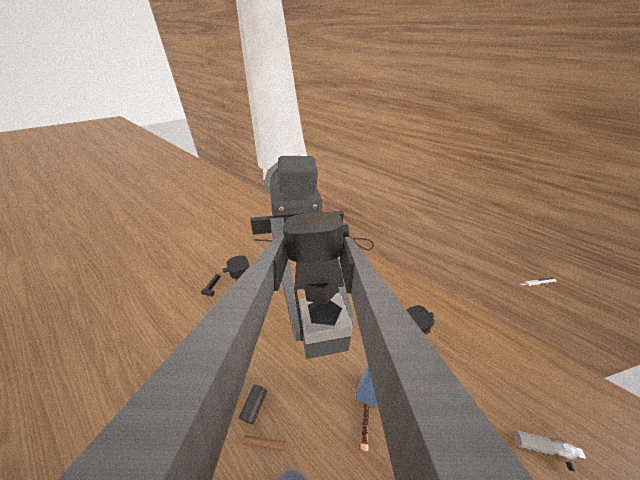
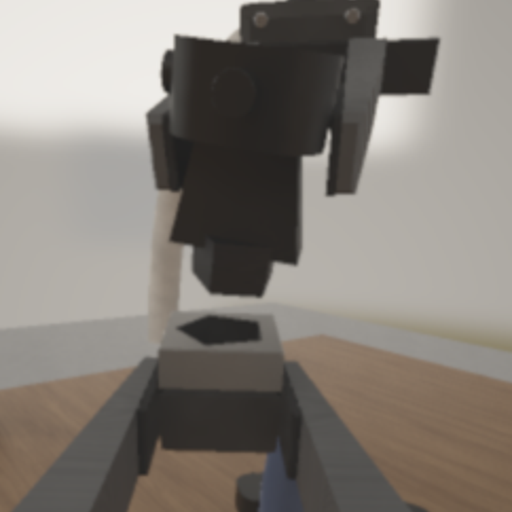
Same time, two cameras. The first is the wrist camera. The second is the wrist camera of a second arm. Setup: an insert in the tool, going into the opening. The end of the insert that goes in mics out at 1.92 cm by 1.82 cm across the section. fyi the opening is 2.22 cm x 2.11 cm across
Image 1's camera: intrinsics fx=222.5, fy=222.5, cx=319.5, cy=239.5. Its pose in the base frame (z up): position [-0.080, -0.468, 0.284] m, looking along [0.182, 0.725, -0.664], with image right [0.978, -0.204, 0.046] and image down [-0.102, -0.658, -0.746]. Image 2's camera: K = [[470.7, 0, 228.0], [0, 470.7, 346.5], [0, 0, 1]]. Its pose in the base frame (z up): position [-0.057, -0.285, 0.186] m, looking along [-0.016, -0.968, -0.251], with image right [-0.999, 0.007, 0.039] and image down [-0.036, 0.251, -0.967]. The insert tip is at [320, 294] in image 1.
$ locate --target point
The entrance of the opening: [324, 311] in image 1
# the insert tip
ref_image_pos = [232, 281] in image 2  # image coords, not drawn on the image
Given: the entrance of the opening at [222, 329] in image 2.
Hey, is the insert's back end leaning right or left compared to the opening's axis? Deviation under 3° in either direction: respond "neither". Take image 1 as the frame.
left
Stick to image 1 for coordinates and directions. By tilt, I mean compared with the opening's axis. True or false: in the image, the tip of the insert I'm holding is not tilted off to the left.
True
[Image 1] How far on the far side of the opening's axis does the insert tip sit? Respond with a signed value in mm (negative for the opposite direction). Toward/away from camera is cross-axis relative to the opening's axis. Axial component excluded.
2
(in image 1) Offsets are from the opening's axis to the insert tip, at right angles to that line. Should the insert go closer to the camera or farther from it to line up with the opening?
Closer
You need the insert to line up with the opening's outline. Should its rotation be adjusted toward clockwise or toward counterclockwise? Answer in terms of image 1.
It should be adjusted toward counterclockwise.
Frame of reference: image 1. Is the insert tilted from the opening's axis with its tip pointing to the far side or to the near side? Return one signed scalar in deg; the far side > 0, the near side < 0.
-8.6
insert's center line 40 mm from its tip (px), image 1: [313, 232]
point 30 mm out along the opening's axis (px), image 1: [326, 275]
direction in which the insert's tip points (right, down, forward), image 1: [0.09, 0.90, 0.42]
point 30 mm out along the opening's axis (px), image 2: [225, 201]
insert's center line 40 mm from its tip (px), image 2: [258, 82]
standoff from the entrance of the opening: 13 mm
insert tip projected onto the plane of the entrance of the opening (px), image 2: [230, 333]
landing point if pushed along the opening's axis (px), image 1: [320, 308]
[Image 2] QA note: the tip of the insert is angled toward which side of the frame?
Left
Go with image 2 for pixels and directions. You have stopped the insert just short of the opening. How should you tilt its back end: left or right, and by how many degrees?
Left, 4.6°
